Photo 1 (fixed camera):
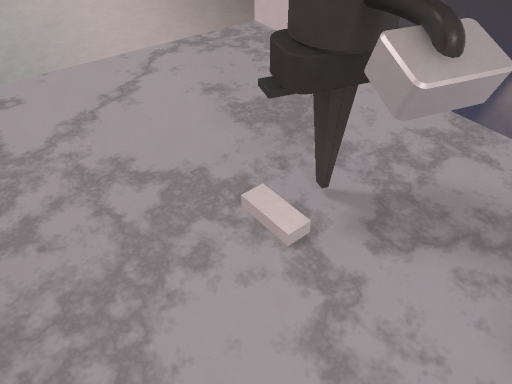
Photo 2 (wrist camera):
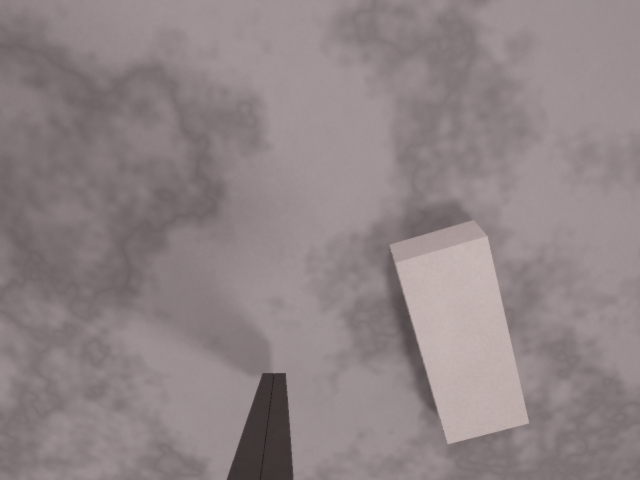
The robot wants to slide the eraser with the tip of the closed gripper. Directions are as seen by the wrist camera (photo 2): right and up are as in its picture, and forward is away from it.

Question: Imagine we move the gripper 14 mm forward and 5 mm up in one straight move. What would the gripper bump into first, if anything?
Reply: The table

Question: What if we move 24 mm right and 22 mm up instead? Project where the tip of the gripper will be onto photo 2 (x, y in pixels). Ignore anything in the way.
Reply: (358, 309)

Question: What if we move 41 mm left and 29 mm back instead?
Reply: (92, 418)
